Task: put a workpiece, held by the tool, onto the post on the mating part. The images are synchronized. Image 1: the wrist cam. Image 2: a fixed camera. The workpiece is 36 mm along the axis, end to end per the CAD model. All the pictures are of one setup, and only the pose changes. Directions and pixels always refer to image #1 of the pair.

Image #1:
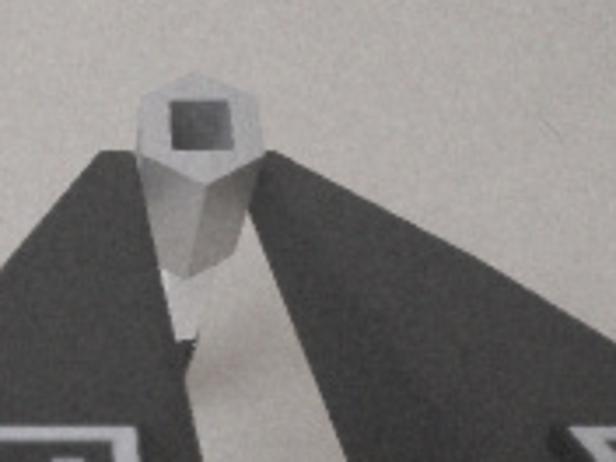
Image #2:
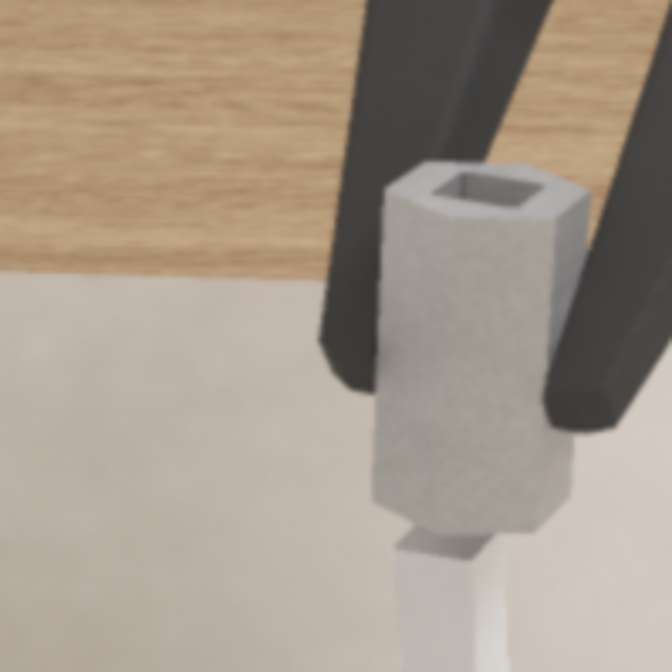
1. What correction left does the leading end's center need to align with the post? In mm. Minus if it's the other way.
-3.0

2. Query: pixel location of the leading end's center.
[181, 228]

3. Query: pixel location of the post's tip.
[193, 244]

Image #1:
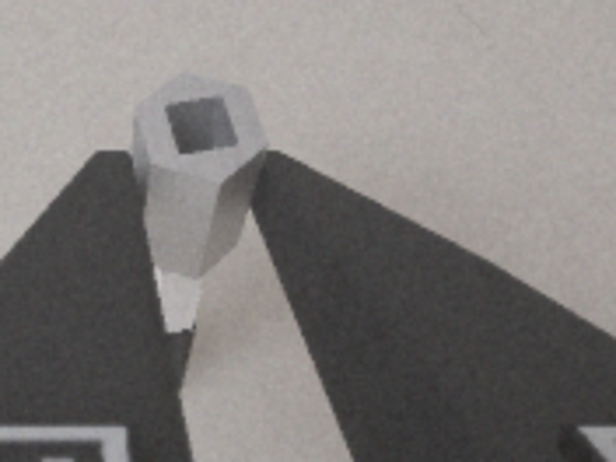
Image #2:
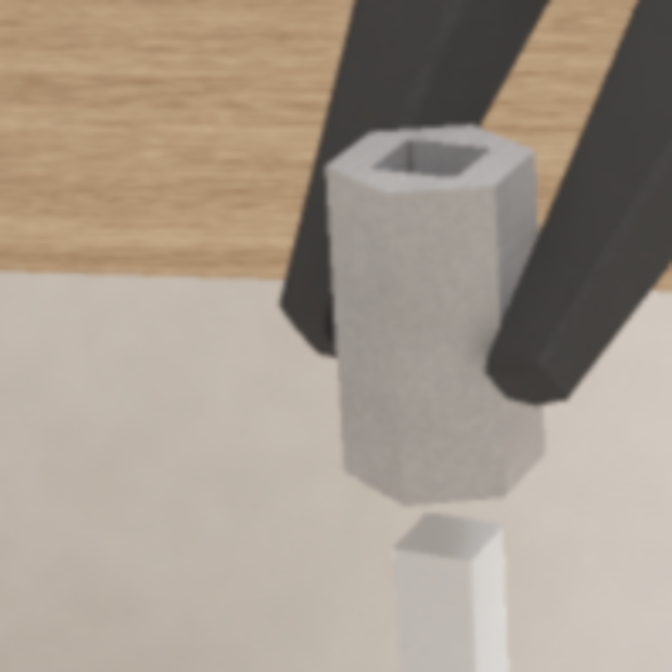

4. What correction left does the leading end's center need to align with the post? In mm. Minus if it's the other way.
-0.1

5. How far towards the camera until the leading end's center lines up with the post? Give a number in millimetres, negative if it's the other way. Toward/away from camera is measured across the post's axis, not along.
0.2

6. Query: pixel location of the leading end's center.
[181, 228]

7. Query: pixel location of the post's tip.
[178, 249]

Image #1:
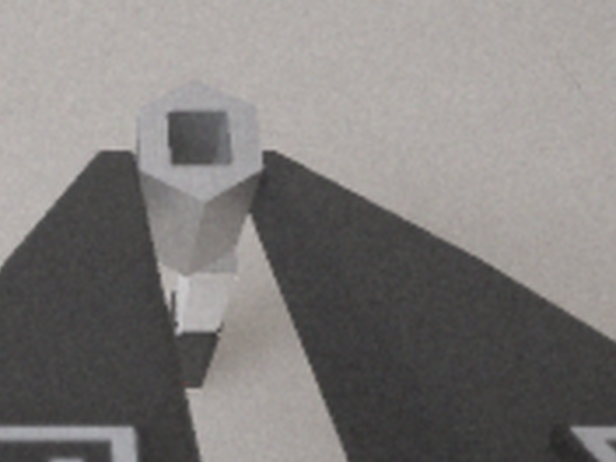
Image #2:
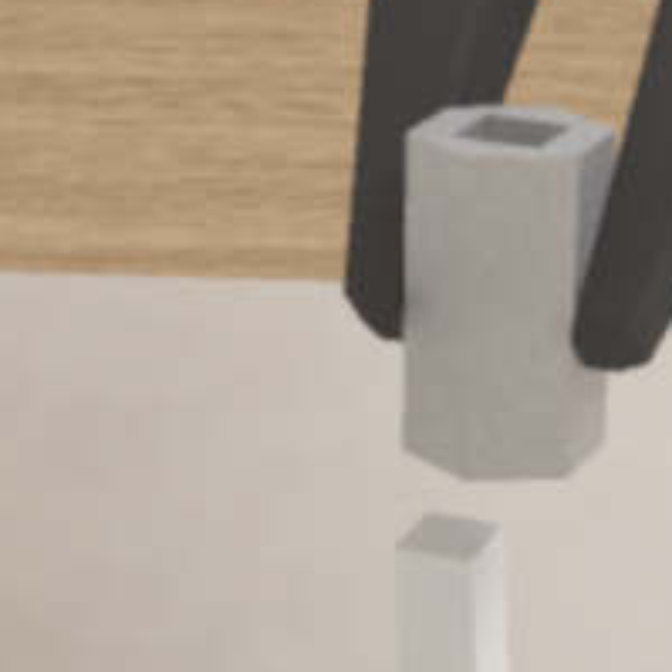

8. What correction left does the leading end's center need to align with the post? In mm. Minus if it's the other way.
-7.0

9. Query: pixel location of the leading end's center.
[183, 223]

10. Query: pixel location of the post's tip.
[213, 251]

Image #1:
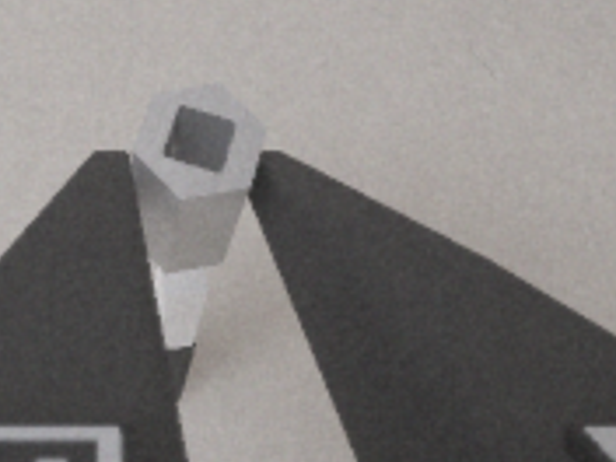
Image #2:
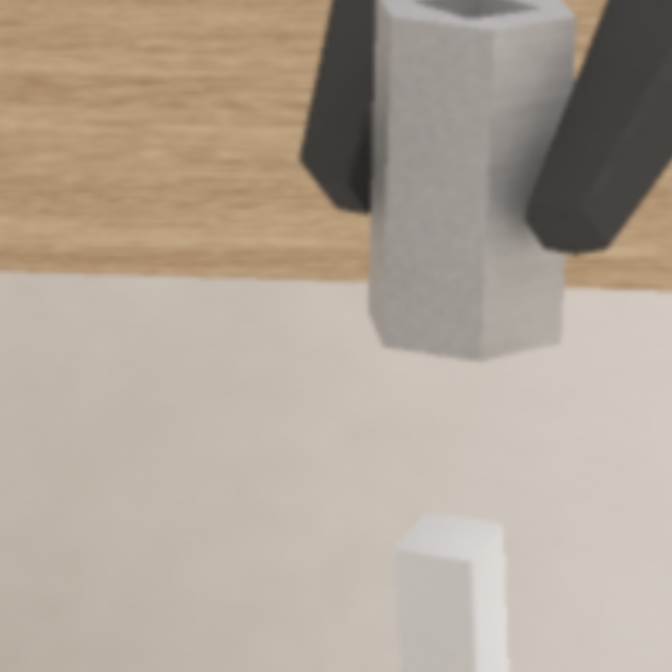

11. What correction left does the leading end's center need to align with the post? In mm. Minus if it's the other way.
-2.3

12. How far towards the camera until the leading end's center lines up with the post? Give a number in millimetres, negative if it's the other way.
-1.2

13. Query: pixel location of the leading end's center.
[182, 222]

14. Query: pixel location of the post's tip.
[183, 274]

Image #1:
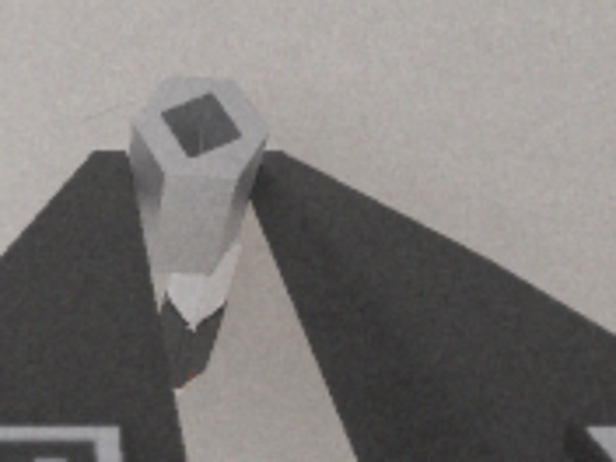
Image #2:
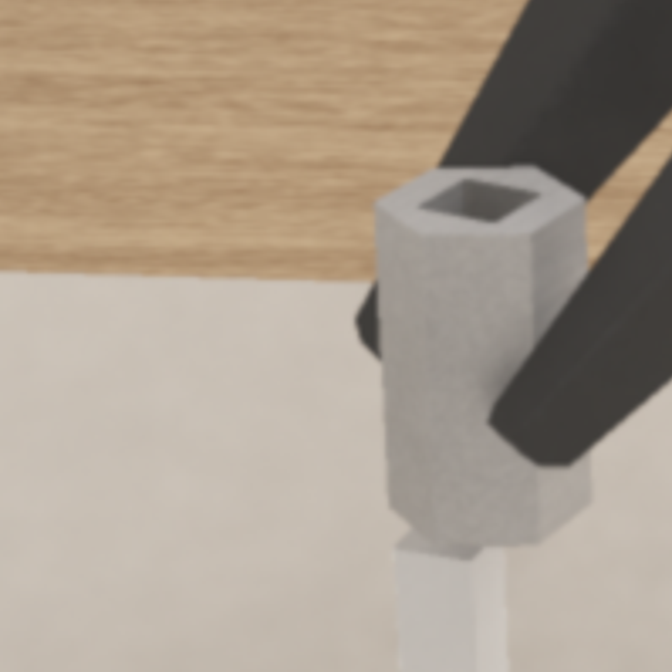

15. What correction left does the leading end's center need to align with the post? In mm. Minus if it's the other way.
-5.8

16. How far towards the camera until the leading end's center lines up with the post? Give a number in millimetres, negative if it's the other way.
-3.2

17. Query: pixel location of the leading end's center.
[181, 228]

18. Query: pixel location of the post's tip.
[211, 234]
